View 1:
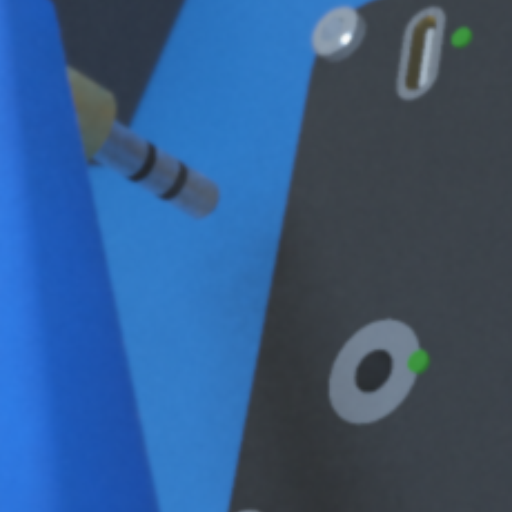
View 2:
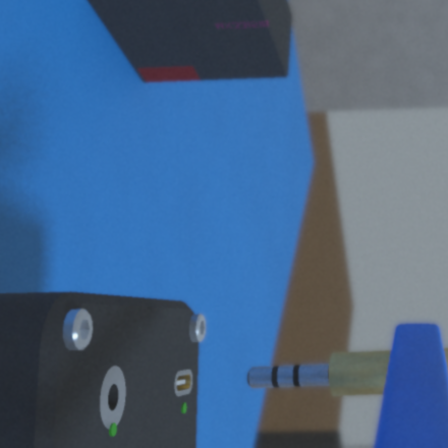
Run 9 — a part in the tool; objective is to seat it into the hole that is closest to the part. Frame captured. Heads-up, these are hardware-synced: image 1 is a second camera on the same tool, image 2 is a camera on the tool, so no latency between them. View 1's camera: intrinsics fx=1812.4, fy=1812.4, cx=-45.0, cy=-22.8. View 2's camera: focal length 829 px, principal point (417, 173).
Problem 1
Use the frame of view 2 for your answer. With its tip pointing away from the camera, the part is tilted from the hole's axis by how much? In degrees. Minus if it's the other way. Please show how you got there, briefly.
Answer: If it were straight, the part would be seen about 76° from end-on
It's seen about 72° from end-on
Its tail end leans 76 - 72 = 4° closer to the camera, so its tip points farther from the camera
=> 4
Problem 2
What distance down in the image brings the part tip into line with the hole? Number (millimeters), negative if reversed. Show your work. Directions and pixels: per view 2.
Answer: Tip at (249, 377), hole at (113, 397)
Gap along the axis ≈ 20.1 mm
Pushed straight in, it lands at (128, 379)
Its miss has a component of 17.2 px up in the image
Scale that way ≈ 6.44 px/mm
Offset = 17.2 / 6.44 = 2.7 mm
=> 2.7
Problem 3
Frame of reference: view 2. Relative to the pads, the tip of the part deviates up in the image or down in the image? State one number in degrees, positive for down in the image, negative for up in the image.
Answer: 5
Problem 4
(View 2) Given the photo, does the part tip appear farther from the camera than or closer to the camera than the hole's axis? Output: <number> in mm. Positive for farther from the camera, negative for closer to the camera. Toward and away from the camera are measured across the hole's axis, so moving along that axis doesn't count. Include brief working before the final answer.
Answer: View 2: tip at (249, 377), hole at (113, 397)
View 1: tip at (208, 202), hole at (373, 371)
Let g be the gap along the axis, d the offset away from view 2's camera, and s the offset downward in view 2
s ≈ -2.7 mm
In view 2 it looks 20.7 mm out along the axis: 0.92 g + 0.39 d = 20.7
In view 1 it looks -3.6 mm across the axis (down is positive): -0.86 d - 0.51 s = -3.6
Solving: g = 20.0 mm, d = 5.8 mm
=> 5.8
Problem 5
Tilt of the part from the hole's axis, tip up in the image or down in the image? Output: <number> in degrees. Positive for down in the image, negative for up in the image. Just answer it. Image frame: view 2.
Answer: 1
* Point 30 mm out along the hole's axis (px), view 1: (129, 200)
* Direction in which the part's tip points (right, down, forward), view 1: [0.76, 0.48, 0.43]
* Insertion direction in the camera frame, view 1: [0.73, 0.54, 0.42]
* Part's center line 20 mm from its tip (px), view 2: (370, 372)
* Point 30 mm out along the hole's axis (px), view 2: (302, 394)
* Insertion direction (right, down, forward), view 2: [-1.00, 0.03, 0.05]
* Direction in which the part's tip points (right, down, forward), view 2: [-0.99, 0.06, 0.11]
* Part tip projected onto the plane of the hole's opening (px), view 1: (362, 313)
